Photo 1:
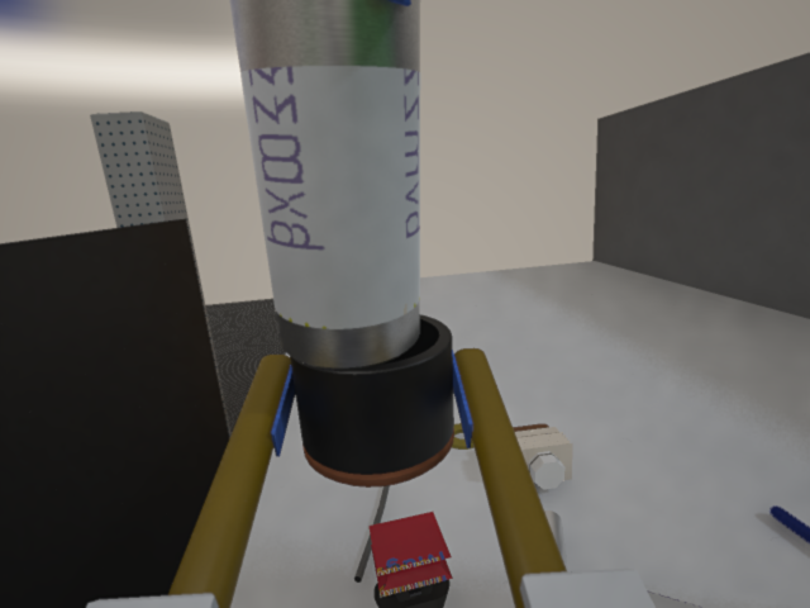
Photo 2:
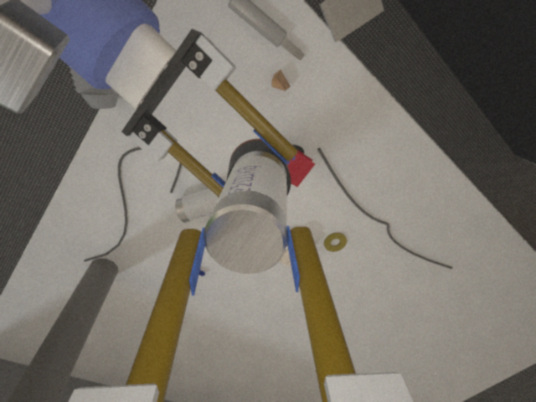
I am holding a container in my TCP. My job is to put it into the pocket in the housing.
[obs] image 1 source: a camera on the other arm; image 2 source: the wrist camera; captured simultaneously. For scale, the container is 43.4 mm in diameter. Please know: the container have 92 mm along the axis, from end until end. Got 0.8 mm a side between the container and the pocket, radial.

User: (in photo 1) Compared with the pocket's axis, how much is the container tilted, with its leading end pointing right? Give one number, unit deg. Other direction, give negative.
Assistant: -1
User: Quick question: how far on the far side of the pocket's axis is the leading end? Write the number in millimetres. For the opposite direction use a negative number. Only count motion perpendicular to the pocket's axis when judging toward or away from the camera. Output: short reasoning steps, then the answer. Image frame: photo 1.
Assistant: Photo 1: leading end at (351, 336), pocket at (371, 336)
Photo 2: leading end at (259, 176), pocket at (259, 184)
Let g be the gap along the axis, d the offset away from photo 1's camera, and s the offset to the right in photo 1
s ≈ -6.4 mm
In photo 1 it looks 0.6 mm out along the axis: 0.93 g + 0.36 d + 0.01 s = 0.6
In photo 2 it looks 0.6 mm across the axis (right is positive): 0.75 d - 0.66 s = 0.6
Solving: g = 2.6 mm, d = -4.8 mm
=> -4.8
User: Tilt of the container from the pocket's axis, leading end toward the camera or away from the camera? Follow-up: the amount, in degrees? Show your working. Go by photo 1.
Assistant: If it were straight, the container would be seen about 69° from end-on
It's seen about 62° from end-on
Its tail end leans 69 - 62 = 7° toward the camera, so its leading end points away from the camera
=> away, 7°
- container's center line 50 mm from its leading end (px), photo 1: (339, 172)
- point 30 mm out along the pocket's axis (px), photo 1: (364, 246)
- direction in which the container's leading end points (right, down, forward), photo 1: [0.01, 0.91, 0.41]
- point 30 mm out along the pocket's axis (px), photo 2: (260, 202)
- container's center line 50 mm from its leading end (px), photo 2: (252, 205)
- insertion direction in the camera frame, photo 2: [-0.05, -0.50, 0.86]
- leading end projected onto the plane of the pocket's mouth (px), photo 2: (259, 175)
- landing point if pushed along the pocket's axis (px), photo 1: (352, 343)
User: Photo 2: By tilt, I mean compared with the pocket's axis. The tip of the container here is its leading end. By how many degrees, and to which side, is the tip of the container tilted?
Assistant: 6° to the right
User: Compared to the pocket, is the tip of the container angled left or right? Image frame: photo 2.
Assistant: Right.
